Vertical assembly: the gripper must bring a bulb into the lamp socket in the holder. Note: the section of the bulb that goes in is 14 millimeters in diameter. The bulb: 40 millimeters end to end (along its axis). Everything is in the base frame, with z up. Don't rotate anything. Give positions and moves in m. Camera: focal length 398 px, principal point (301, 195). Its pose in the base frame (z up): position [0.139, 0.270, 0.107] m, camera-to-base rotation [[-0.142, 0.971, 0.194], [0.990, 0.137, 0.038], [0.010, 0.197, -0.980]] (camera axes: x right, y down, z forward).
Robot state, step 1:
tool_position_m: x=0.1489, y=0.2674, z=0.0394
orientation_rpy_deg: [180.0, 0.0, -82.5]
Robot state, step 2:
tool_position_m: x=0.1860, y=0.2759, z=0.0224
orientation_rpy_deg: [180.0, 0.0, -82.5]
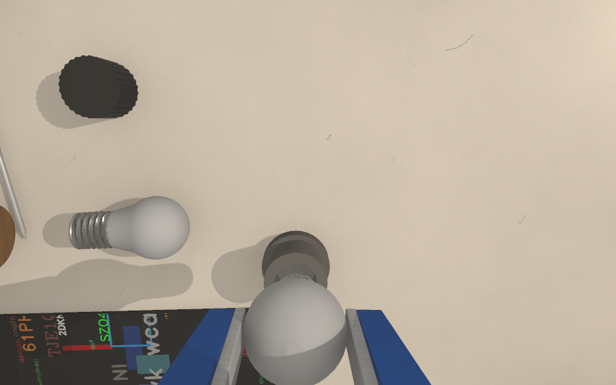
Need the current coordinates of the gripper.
x=0.1860, y=0.2759, z=0.0224
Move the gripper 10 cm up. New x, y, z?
x=0.1860, y=0.2759, z=0.1224
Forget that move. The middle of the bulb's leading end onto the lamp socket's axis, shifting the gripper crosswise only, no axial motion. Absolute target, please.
x=0.1919, y=0.2765, z=0.0224
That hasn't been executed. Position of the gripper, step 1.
x=0.1489, y=0.2674, z=0.0394
